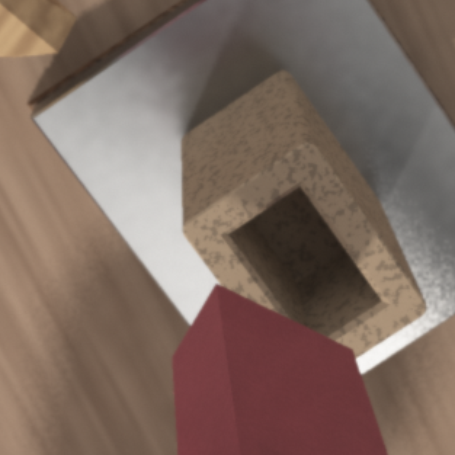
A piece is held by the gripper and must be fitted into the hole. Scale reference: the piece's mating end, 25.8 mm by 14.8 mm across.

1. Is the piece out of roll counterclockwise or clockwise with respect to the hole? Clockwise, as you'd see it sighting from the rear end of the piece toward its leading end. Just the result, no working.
counterclockwise
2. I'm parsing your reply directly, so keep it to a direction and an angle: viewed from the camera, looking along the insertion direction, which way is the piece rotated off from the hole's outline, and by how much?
counterclockwise 26°
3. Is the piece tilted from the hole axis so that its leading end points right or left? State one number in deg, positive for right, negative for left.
-1
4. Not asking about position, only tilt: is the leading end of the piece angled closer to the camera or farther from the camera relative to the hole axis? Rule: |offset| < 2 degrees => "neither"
closer
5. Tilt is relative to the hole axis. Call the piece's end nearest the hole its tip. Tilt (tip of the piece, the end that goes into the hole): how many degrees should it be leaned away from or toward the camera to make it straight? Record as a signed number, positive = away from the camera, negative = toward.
3°
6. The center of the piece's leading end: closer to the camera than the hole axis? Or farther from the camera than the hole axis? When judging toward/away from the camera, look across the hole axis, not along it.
farther
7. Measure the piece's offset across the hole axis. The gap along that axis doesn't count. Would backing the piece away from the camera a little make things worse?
Yes
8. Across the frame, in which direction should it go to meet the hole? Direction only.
right
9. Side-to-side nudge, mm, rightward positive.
10.0 mm
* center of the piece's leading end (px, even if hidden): [262, 352]
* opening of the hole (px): [306, 270]
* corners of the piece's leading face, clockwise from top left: [217, 285], [348, 349], [306, 416], [175, 354]
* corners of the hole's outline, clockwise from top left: [228, 236], [300, 188], [382, 303], [312, 349]
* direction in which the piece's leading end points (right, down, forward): [-0.08, -0.26, 0.96]
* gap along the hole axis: 15.4 mm
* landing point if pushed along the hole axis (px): [257, 313]
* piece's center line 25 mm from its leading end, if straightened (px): [273, 426]
